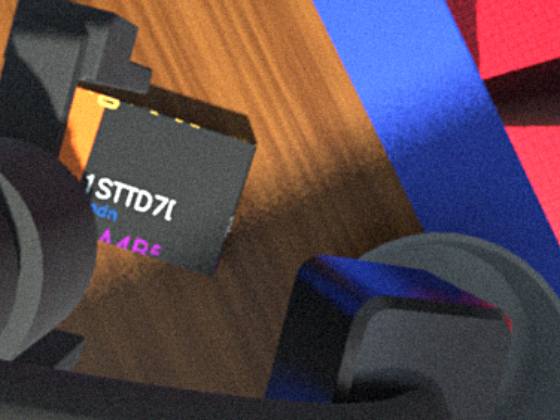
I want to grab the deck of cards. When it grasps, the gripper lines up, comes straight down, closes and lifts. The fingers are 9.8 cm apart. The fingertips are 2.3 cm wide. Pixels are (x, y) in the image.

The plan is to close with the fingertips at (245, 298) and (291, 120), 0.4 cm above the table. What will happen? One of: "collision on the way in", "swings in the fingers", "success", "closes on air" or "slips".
closes on air
